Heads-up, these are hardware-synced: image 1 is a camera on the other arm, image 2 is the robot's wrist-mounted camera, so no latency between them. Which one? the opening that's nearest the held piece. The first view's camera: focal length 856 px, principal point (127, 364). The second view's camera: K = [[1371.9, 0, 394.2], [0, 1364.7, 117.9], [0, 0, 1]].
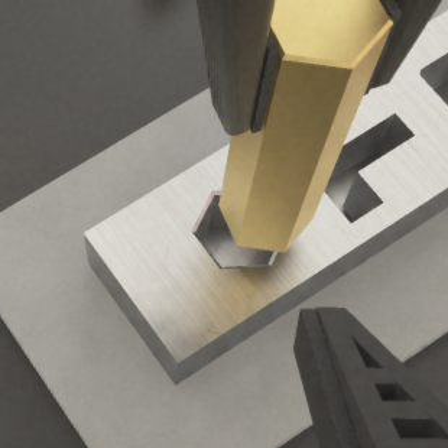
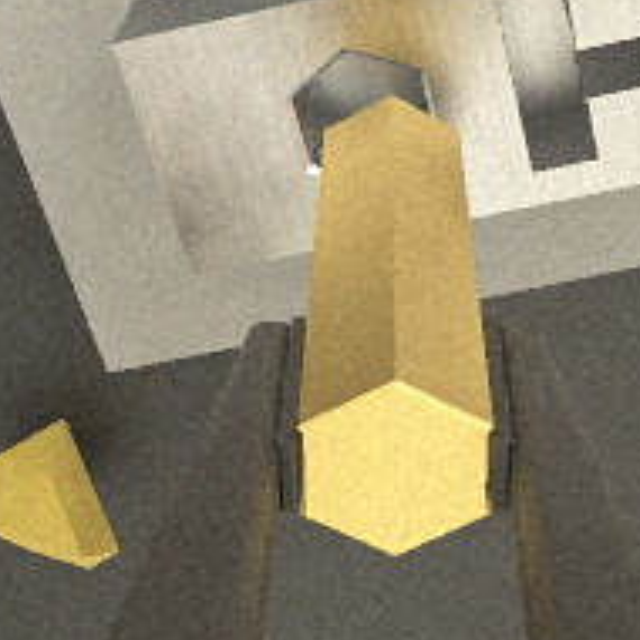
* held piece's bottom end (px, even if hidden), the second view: (391, 163)
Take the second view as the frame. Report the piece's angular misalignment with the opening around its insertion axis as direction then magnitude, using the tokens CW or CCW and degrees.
CW 13
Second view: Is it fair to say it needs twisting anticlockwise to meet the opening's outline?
Yes
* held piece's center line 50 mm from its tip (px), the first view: (297, 103)
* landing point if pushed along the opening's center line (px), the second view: (391, 136)
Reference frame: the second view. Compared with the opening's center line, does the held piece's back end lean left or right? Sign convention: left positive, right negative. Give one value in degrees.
0
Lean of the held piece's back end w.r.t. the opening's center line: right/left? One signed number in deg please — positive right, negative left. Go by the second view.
0
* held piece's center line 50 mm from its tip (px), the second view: (393, 334)
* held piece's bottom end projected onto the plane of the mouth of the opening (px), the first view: (260, 230)
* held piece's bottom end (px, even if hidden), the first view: (265, 213)
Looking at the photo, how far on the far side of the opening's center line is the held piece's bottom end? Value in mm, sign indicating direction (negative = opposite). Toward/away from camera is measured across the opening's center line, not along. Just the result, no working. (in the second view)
2.7
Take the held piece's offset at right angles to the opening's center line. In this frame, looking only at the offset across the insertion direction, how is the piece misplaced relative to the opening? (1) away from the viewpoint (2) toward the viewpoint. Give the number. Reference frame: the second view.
1
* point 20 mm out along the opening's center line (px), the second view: (361, 175)
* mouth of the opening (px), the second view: (364, 121)
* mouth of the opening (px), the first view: (241, 227)
